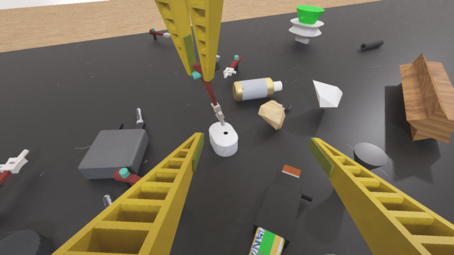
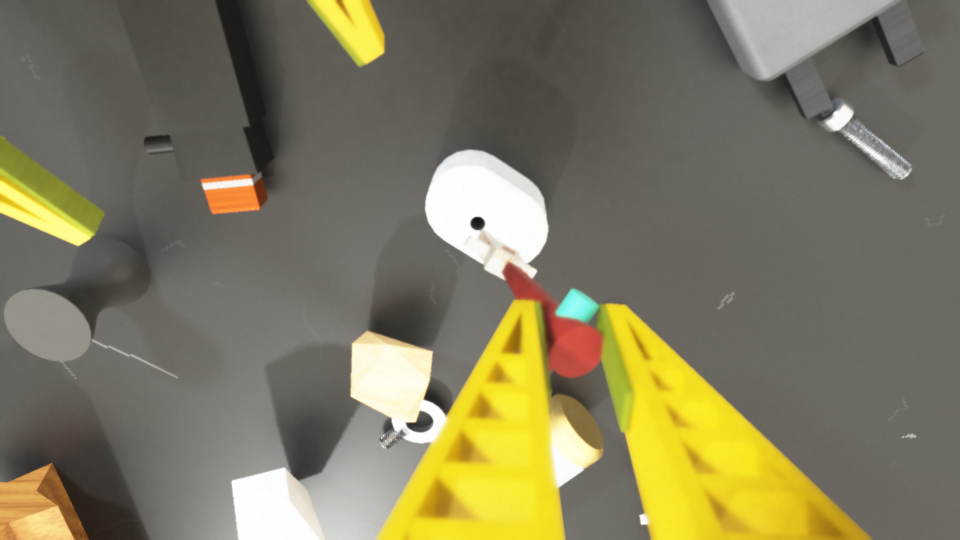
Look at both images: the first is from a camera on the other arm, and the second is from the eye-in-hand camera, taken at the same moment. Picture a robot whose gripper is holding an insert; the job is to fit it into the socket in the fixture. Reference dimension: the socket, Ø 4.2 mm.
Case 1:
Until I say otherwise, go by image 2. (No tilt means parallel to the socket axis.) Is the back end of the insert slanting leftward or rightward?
It slants rightward.
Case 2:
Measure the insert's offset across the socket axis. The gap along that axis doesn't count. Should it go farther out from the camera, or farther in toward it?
Farther out from the camera, 0.7 mm.
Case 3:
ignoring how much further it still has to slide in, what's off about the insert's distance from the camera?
it's too close
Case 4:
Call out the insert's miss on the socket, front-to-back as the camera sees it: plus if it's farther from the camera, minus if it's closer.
-0.7 mm
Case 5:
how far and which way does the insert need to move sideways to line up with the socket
1.9 mm left
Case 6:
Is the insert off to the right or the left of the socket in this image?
The right
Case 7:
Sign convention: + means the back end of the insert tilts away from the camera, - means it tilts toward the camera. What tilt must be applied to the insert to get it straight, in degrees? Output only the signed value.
+5
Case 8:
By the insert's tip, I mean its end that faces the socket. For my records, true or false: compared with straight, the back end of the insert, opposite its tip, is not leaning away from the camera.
True
